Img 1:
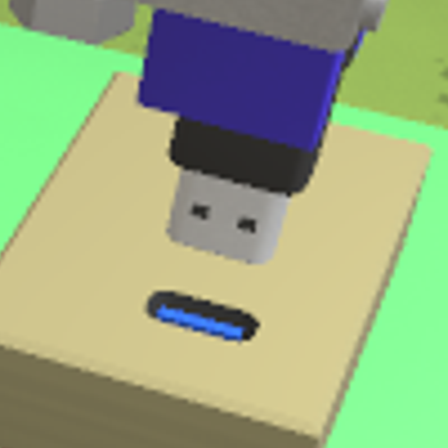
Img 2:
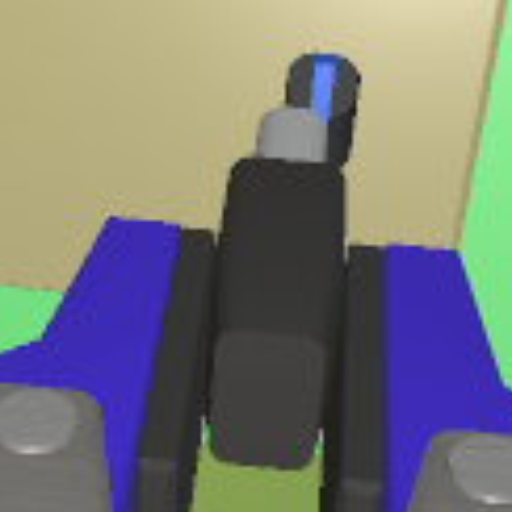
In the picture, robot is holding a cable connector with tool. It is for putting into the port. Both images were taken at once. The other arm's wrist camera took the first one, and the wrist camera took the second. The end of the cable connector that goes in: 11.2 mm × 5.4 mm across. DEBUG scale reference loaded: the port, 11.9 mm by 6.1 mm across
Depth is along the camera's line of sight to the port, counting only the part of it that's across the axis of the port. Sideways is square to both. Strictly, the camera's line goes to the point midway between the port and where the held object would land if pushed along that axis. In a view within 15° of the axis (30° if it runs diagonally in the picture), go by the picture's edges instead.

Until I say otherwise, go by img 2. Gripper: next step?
Move the cable connector 2.0 mm right. Then slide it straight in.
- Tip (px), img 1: [220, 241]
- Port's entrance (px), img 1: [201, 315]
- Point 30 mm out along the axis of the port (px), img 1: [258, 72]
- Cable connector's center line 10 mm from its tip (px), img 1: [240, 163]
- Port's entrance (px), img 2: [319, 115]
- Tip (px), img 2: [288, 166]
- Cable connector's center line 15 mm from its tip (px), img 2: [278, 272]
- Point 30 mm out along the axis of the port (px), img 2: [294, 334]
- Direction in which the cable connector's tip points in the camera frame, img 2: [0.10, -0.57, 0.82]
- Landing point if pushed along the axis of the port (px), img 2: [296, 114]
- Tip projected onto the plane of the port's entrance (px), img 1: [204, 305]
